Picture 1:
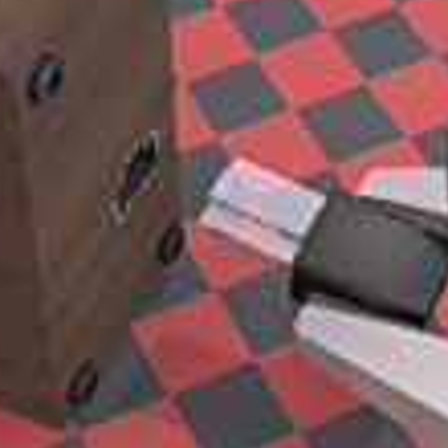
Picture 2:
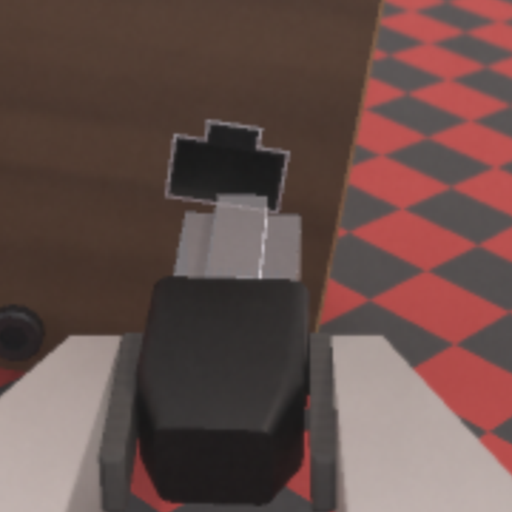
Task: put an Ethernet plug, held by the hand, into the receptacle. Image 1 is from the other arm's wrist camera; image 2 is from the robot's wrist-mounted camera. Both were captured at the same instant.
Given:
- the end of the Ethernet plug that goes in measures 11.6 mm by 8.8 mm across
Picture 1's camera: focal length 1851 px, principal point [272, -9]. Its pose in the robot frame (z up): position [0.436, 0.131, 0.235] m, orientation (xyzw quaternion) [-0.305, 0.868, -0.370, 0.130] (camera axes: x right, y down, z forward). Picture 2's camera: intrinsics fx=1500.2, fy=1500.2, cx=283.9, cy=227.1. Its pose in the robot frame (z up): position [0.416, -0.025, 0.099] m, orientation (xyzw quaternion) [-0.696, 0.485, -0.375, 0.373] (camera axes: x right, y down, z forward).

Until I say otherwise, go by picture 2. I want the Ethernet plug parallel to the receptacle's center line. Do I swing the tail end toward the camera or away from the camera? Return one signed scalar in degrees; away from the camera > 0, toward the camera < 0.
-6
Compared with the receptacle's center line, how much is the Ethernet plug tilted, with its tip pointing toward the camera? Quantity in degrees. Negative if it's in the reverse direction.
6
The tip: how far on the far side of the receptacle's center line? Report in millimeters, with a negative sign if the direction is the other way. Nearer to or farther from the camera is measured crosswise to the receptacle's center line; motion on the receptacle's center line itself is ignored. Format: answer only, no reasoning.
2
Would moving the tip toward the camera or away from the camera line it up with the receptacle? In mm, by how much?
2 mm toward
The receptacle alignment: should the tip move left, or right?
left
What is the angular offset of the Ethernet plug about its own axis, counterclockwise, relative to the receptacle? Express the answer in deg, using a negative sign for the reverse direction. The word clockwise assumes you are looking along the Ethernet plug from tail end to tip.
9
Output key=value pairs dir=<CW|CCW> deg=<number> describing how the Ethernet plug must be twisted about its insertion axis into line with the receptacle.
dir=CW deg=9
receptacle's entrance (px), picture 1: [136, 177]
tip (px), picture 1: [216, 199]
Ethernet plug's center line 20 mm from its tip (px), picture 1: [342, 257]
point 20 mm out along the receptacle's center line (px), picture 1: [263, 222]
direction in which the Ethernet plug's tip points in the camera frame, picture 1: [-0.89, -0.38, 0.24]
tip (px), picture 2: [243, 239]
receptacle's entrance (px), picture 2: [226, 174]
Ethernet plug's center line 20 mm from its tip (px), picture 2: [228, 360]
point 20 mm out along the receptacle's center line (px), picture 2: [218, 260]
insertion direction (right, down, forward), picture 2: [0.00, -0.45, 0.89]
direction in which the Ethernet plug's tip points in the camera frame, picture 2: [0.05, -0.54, 0.84]
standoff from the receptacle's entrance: 12 mm
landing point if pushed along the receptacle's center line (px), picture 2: [246, 191]
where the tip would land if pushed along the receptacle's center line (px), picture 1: [145, 173]
